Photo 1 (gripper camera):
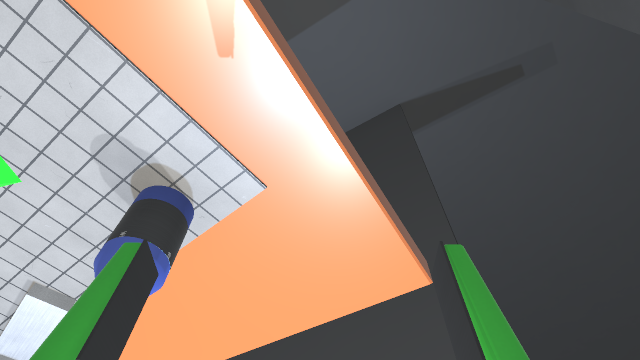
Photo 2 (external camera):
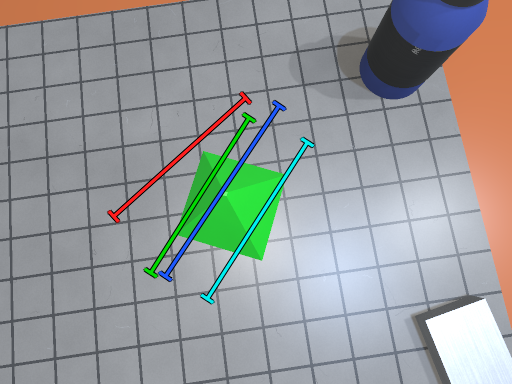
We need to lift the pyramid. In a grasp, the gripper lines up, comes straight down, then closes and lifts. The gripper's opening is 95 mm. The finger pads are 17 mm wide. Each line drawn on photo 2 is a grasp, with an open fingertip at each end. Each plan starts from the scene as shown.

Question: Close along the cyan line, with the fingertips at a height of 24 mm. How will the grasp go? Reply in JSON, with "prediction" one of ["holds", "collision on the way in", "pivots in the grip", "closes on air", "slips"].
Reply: {"prediction": "slips"}

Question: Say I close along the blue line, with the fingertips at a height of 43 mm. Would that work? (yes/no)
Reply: no
